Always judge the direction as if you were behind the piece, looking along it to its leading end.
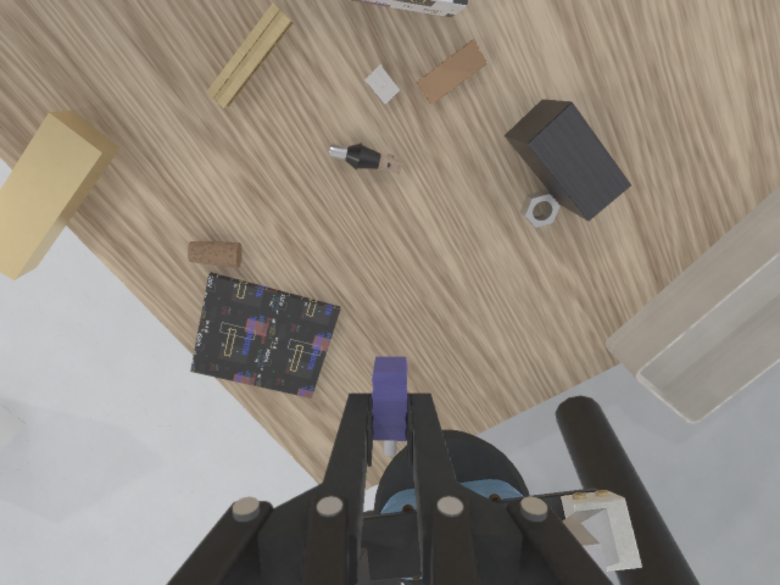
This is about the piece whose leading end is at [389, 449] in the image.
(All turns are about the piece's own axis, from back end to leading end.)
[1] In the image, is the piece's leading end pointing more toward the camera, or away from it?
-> Away
